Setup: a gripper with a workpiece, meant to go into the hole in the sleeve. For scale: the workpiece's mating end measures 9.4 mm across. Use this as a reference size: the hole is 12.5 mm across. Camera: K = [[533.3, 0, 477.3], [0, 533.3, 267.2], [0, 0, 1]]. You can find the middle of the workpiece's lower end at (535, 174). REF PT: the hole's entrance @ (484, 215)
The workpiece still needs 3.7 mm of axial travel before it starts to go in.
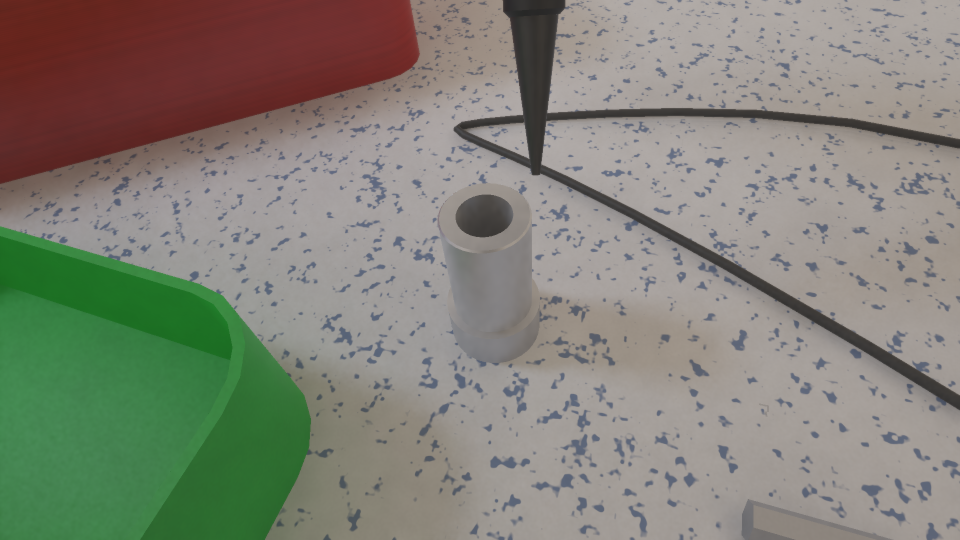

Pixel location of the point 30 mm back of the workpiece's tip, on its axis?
(534, 22)
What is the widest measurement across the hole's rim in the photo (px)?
58 px
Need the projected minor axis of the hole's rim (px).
42 px
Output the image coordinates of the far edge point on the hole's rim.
(484, 194)
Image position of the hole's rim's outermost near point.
(484, 237)
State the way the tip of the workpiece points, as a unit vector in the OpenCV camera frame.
[0.06, 0.91, 0.41]
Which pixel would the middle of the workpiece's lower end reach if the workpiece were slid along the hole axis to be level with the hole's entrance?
(535, 186)
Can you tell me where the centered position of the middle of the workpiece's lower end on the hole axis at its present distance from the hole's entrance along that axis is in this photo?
(483, 203)
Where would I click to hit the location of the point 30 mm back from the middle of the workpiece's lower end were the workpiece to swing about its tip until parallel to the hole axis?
(536, 45)
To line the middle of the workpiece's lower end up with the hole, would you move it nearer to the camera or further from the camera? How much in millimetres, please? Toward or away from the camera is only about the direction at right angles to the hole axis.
nearer, 7.8 mm
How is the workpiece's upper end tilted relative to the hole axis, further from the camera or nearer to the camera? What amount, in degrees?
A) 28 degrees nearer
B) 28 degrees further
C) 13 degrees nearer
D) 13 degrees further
B
